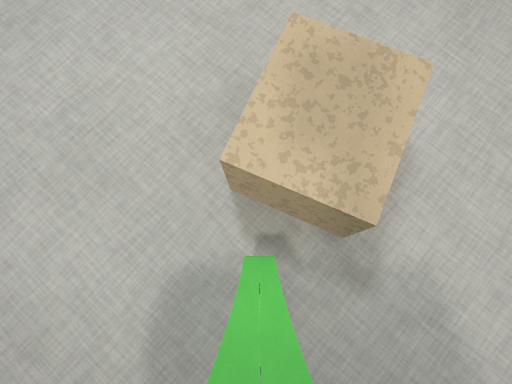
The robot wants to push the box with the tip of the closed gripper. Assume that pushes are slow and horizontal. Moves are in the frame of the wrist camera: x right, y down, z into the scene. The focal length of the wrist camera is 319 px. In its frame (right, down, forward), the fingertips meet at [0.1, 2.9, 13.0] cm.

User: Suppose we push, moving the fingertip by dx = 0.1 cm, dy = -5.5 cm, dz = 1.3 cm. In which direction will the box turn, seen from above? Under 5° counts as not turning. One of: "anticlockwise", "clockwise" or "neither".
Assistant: clockwise
